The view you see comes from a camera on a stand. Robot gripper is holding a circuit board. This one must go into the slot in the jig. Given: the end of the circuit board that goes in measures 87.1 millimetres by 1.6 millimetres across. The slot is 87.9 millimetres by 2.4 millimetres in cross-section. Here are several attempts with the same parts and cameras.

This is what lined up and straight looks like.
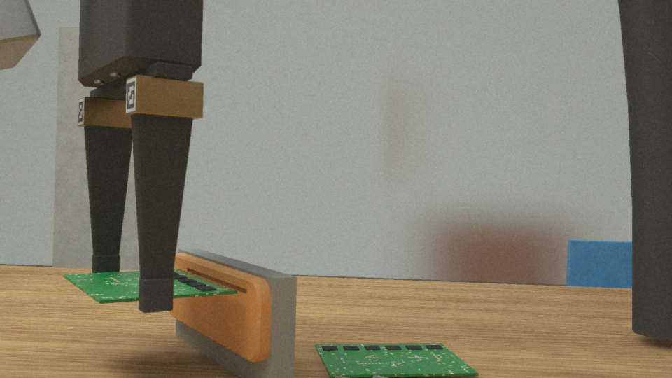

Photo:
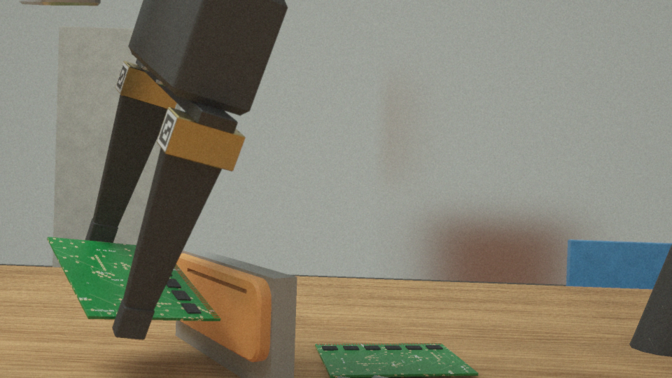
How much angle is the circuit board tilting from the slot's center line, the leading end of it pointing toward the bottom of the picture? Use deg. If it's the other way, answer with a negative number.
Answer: 6

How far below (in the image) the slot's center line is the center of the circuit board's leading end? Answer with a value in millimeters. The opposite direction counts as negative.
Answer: 0.1

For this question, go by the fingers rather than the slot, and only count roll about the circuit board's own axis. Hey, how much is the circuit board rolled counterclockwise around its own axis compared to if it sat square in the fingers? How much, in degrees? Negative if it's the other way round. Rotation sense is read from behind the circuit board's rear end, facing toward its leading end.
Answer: 0

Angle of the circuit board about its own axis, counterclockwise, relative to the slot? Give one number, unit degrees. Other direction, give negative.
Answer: -19

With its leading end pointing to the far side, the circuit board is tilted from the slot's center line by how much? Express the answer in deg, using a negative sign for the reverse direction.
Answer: 7
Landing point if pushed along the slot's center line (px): (210, 280)
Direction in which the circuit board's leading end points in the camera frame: [0.76, 0.14, 0.63]

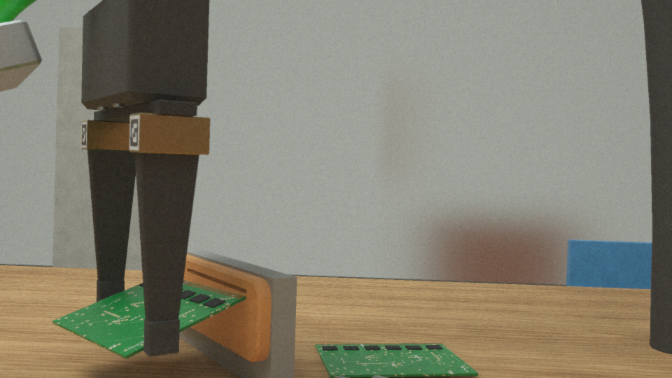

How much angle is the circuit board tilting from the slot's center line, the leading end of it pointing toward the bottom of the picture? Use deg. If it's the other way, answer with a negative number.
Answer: -19

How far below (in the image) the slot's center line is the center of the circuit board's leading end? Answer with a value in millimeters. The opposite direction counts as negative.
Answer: 3.0

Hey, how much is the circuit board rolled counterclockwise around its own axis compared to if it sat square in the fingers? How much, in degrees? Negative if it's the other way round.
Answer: -2

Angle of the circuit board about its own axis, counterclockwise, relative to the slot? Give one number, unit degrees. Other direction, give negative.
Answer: -2

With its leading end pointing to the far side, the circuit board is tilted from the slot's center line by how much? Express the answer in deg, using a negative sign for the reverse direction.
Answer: 8
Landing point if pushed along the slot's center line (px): (215, 284)
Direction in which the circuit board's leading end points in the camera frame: [0.70, -0.28, 0.66]

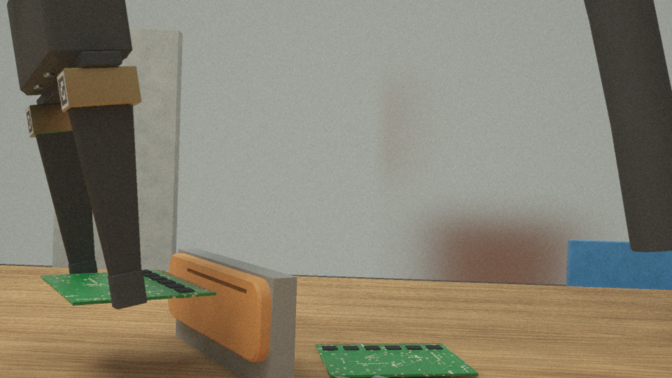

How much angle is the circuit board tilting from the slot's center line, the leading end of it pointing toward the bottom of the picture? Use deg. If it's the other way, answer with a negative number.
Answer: 0

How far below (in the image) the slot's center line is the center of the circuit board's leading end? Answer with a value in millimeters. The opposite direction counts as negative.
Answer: 0.0

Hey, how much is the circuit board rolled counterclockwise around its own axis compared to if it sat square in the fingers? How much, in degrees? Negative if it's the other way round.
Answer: -4

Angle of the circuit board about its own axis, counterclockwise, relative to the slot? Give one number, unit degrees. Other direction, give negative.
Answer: 0

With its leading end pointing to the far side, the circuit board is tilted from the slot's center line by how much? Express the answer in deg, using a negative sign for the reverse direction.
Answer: 0
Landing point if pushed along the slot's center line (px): (214, 279)
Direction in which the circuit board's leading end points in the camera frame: [0.84, 0.02, 0.55]

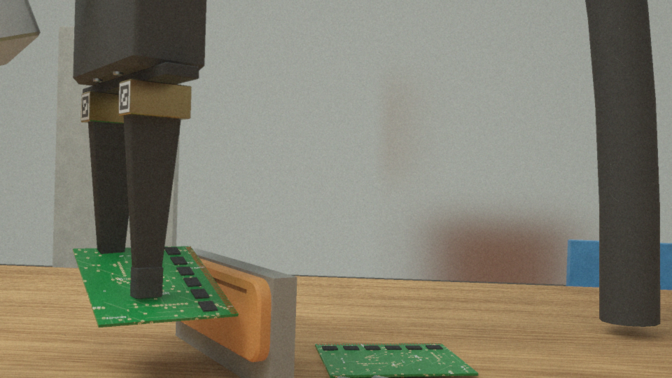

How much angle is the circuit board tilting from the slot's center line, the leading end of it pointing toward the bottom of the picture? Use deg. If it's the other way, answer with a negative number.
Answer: 1

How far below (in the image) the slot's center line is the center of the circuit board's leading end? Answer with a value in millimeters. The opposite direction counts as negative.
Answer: -1.1

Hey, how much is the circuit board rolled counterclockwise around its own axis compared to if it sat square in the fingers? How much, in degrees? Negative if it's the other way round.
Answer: -18

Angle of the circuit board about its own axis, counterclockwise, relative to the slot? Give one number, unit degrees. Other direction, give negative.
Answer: -18

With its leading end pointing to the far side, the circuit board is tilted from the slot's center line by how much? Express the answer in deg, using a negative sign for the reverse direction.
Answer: -3
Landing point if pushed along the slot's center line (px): (216, 277)
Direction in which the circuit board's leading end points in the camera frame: [0.86, 0.02, 0.50]

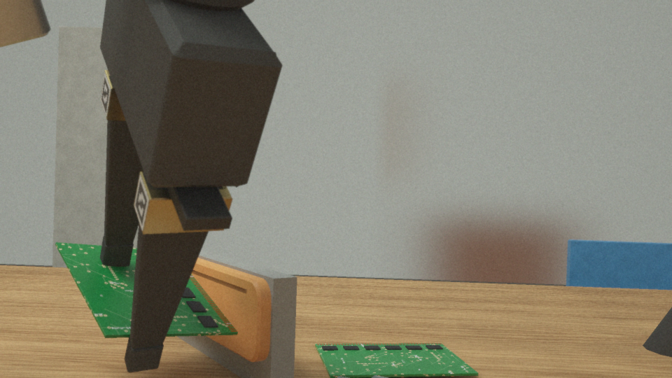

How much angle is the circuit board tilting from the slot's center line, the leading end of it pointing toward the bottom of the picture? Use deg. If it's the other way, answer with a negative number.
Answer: 5

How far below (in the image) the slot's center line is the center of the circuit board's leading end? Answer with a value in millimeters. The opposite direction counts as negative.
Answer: 5.0

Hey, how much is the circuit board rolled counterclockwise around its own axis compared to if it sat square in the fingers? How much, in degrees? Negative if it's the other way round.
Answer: 14

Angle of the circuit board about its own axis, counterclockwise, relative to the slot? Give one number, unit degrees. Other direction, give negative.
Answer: -22

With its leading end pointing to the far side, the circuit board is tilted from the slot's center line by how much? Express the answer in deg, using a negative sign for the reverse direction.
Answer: 9
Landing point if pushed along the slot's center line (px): (220, 288)
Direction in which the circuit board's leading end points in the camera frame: [0.74, 0.13, 0.66]

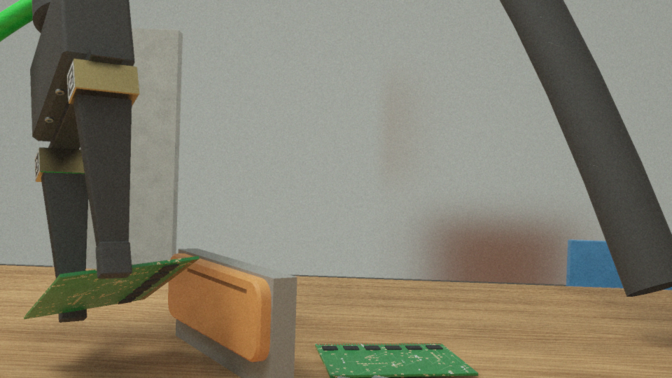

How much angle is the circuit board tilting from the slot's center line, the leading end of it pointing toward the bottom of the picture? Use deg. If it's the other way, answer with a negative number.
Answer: -5

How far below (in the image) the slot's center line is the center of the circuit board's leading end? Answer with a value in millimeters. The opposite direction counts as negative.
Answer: -1.5

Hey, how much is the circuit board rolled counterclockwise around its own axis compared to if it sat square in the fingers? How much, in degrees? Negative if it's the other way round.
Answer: 0

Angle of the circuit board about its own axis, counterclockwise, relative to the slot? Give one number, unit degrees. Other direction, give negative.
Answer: 23

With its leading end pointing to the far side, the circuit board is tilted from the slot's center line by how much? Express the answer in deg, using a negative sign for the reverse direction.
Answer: 4
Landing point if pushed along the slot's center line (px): (208, 277)
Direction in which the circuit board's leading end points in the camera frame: [0.79, -0.06, 0.61]

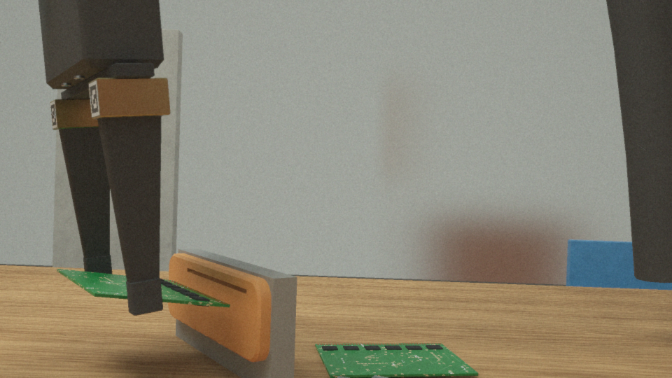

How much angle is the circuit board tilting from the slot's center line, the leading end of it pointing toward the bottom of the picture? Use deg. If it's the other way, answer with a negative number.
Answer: 9

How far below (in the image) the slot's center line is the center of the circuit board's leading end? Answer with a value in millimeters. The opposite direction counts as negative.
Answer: 6.9

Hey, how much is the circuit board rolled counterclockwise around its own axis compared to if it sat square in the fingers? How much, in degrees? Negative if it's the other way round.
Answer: 0

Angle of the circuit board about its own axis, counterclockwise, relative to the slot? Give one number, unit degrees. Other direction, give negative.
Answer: 0

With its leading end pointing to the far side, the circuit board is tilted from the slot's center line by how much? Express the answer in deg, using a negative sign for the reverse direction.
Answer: 2
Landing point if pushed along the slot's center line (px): (211, 291)
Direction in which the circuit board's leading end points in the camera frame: [0.81, 0.17, 0.55]
